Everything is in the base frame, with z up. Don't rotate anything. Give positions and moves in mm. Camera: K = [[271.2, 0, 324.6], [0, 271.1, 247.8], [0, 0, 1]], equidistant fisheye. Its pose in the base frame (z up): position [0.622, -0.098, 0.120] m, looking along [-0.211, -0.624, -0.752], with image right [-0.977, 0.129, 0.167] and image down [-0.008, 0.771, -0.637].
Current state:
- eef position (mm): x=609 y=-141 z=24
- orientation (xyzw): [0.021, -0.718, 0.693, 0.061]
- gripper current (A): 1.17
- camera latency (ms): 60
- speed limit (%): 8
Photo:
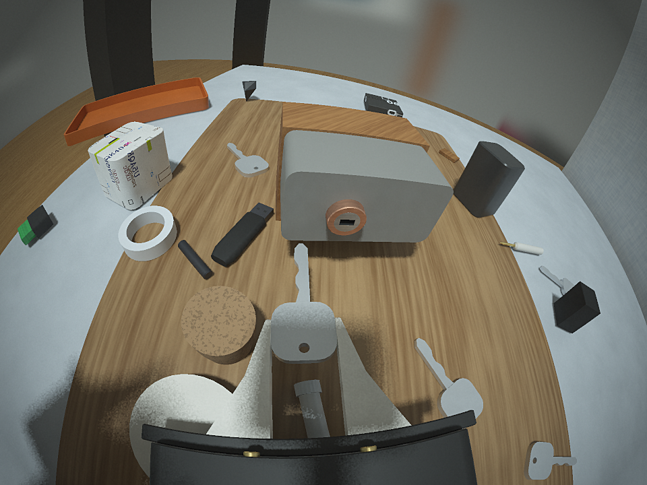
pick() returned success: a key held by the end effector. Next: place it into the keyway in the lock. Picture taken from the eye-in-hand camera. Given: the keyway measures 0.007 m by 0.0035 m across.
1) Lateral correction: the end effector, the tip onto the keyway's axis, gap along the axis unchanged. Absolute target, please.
x=589 y=-141 z=39
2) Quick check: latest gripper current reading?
1.17 A
